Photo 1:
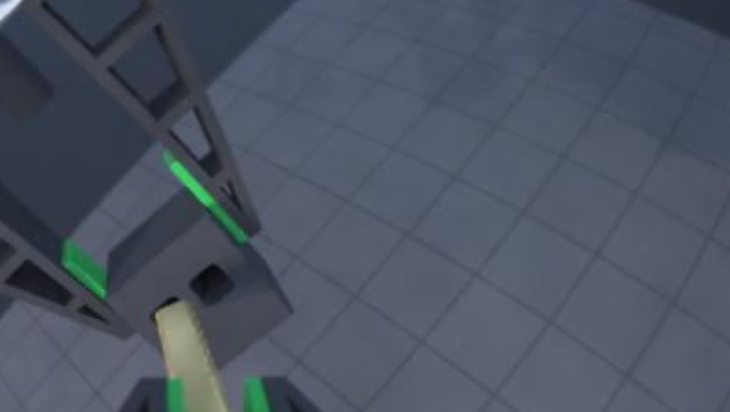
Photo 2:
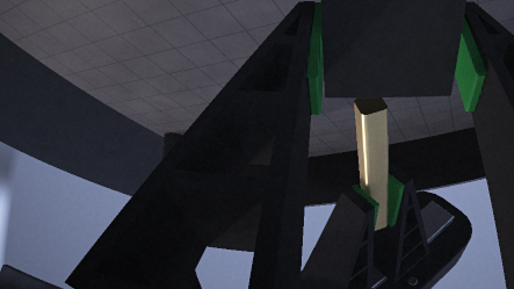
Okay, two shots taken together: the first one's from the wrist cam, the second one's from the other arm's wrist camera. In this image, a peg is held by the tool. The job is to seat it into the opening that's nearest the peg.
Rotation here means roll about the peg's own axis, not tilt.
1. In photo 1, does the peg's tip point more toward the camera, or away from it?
Away
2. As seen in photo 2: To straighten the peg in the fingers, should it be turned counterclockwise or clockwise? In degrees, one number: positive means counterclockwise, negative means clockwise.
22
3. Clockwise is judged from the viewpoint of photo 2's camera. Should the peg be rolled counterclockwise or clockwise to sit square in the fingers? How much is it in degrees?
Counterclockwise, 22°
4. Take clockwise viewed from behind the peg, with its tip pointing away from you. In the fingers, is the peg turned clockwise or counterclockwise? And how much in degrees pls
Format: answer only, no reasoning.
Counterclockwise, 22°
